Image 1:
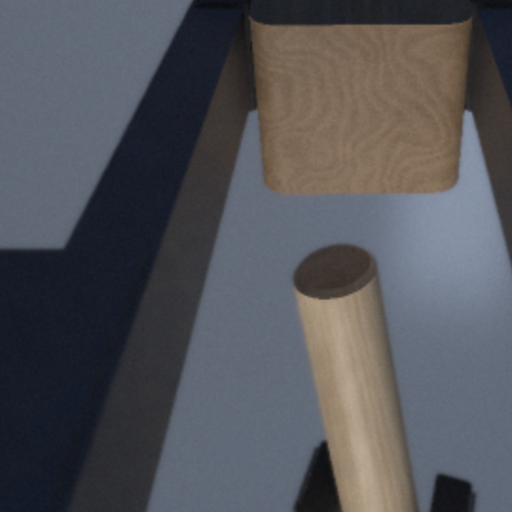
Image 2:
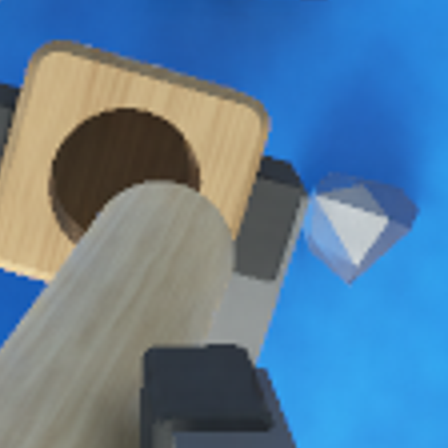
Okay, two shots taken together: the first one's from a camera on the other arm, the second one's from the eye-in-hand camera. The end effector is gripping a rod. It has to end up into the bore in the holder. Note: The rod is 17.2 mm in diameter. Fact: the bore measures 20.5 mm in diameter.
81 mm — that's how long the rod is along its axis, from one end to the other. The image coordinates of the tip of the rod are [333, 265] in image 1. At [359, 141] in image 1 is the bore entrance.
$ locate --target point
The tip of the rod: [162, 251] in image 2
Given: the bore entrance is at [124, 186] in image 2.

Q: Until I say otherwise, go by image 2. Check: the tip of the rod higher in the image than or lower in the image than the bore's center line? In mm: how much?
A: 4.8 mm lower
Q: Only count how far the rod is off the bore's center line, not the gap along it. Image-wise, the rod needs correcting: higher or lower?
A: Higher
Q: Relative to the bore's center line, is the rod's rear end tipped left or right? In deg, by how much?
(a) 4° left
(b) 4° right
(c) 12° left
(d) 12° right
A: c
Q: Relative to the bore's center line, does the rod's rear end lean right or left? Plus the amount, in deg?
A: 12° left
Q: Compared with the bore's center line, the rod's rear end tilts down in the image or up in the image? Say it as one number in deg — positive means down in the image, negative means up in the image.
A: +9
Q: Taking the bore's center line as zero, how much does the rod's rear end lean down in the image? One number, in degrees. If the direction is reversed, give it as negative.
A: +9
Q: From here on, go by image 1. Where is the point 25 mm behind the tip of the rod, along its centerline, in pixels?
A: [353, 365]
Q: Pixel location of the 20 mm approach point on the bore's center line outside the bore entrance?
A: [359, 221]
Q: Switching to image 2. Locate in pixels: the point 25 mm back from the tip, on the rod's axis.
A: [124, 320]
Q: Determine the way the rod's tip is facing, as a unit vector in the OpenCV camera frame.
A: [0.24, -0.44, 0.87]
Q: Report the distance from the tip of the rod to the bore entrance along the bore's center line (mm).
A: 28.5
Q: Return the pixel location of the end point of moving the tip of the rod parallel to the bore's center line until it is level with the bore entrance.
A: [153, 223]
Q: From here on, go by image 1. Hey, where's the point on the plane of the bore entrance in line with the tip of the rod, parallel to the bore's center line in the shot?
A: [331, 154]
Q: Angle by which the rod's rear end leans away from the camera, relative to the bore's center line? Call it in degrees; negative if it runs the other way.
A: -12
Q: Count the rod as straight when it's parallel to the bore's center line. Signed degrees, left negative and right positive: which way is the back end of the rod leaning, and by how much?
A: +9°
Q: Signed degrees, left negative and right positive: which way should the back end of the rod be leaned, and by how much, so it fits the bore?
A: -9°
